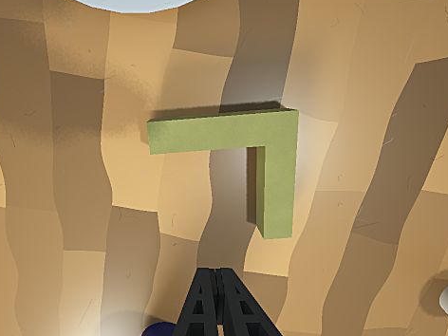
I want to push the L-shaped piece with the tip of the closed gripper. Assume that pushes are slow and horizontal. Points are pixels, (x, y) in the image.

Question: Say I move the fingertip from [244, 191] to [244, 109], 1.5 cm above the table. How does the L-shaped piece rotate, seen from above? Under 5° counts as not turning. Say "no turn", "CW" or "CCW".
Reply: no turn
